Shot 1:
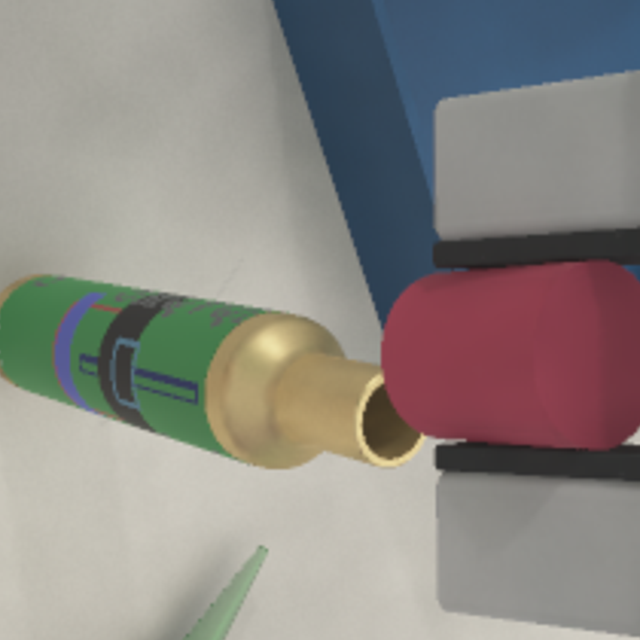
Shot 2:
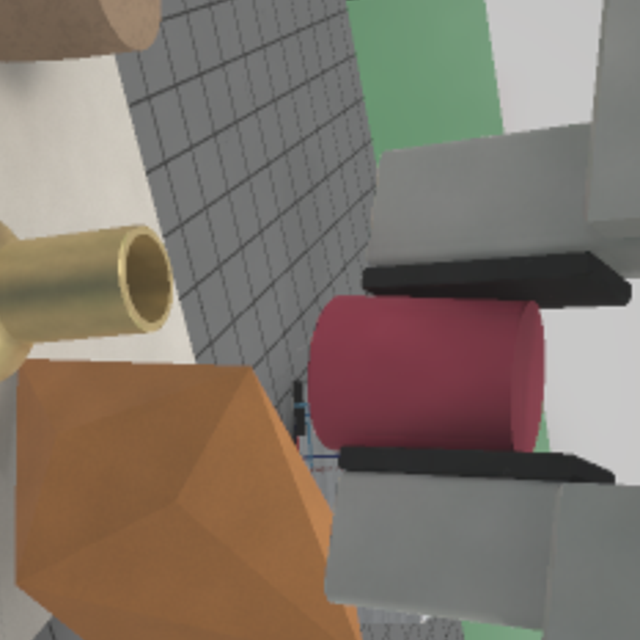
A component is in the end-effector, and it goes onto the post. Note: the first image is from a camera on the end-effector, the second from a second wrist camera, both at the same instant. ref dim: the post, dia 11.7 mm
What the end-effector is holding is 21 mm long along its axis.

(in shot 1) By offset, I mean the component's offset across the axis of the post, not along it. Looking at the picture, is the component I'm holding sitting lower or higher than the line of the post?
higher
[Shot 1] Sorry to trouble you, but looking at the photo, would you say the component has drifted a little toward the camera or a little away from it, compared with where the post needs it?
toward
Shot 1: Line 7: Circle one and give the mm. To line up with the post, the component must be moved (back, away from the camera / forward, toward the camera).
Back, away from the camera, 11 mm
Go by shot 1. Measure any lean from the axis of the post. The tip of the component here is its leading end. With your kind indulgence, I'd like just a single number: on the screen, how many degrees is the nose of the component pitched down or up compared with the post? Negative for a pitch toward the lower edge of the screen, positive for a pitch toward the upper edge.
-7°
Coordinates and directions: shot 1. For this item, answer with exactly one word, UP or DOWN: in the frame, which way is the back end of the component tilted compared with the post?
UP
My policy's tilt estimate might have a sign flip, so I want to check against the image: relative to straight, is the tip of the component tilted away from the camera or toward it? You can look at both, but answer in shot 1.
The tip is tilted away from the camera.
